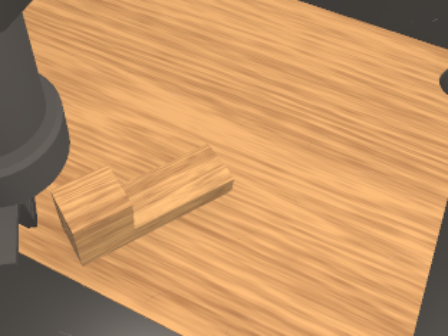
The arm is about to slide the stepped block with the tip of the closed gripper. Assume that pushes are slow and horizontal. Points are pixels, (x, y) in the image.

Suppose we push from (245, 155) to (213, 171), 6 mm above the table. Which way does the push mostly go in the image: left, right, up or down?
left

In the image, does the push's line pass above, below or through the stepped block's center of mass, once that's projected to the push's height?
Through it

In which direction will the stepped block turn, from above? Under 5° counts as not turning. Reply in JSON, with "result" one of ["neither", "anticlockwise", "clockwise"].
{"result": "neither"}
